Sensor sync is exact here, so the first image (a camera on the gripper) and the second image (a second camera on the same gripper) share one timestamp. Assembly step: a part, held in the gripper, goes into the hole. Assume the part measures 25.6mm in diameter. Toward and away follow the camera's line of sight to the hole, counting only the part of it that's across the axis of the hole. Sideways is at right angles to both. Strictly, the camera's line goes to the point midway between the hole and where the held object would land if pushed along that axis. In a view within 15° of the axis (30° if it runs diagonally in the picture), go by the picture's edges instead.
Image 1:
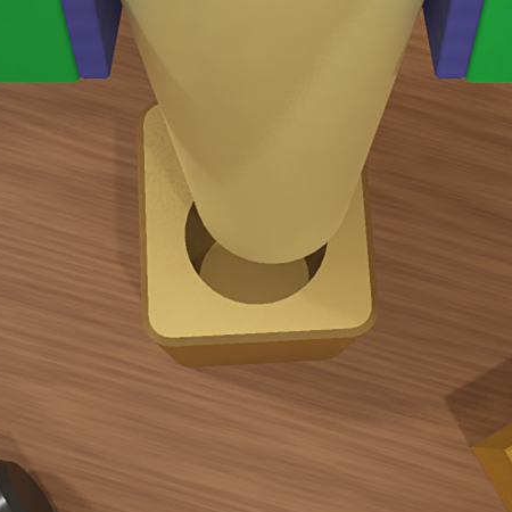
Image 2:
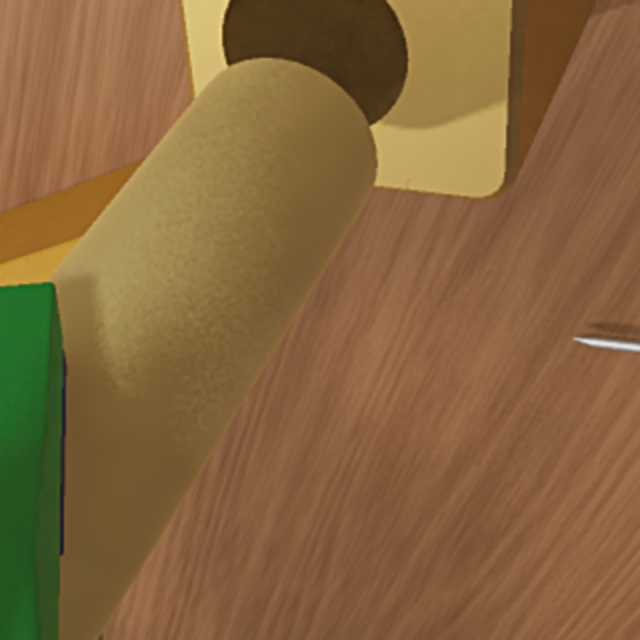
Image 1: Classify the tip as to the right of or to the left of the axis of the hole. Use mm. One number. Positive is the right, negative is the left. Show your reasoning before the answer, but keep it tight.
Tip at (272, 190), hole at (256, 233)
Gap along the axis ≈ 18.1 mm
Pushed straight in, it lands at (269, 218)
Its miss has a component of 12.9 px to the right
Scale that way ≈ 5.33 px/mm
Offset = 12.9 / 5.33 = 2.4 mm
Answer: 2.4
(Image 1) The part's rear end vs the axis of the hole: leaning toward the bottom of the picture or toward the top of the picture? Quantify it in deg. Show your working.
Tip at (272, 190)
50 mm back along its center line: (272, 58)
If it were straight, that would be at (286, 51)
The difference has a component of 7.8 px toward the bottom of the picture
At about 8.88 px/mm, that's 7.8 / 8.88 = 0.9 mm
Its rear end leans asin(0.9 / 50) = 1° that way, so its tip points toward the top of the picture
Answer: Down, 1°
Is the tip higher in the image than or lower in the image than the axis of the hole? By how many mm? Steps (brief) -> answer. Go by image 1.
Tip at (272, 190), hole at (256, 233)
Gap along the axis ≈ 18.1 mm
Pushed straight in, it lands at (269, 218)
Its miss has a component of 15.6 px toward the top of the picture
Scale that way ≈ 5.17 px/mm
Offset = 15.6 / 5.17 = 3.0 mm
Answer: Higher, 3.0 mm
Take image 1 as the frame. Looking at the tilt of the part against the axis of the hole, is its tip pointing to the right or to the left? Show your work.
Tip at (272, 190)
50 mm back along its center line: (272, 58)
If it were straight, that would be at (286, 51)
The difference has a component of 14.5 px to the left
At about 9.54 px/mm, that's 14.5 / 9.54 = 1.5 mm
Its rear end leans asin(1.5 / 50) = 2° that way, so its tip points to the right
Answer: Right
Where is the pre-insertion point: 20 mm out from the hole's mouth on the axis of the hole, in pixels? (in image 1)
(257, 204)
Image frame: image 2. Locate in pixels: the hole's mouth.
(312, 51)
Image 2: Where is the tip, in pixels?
(287, 141)
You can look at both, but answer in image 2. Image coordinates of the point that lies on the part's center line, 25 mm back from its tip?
(211, 249)
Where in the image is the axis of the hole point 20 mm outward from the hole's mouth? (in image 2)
(260, 130)
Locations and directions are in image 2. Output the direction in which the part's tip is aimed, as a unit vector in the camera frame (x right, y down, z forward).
[0.45, -0.66, 0.61]
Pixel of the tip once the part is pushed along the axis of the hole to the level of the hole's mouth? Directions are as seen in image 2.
(333, 70)
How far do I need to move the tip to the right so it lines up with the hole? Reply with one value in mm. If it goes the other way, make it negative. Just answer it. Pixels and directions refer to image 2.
-3.8
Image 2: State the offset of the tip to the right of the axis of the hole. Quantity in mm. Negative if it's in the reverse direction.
3.8
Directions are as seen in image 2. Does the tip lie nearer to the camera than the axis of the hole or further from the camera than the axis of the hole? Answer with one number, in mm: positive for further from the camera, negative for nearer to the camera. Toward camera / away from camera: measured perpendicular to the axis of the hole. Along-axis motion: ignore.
0.6
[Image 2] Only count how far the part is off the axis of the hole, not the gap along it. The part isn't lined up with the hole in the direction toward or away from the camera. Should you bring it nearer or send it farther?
Nearer
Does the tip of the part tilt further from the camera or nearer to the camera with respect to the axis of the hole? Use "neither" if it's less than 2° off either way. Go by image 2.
neither
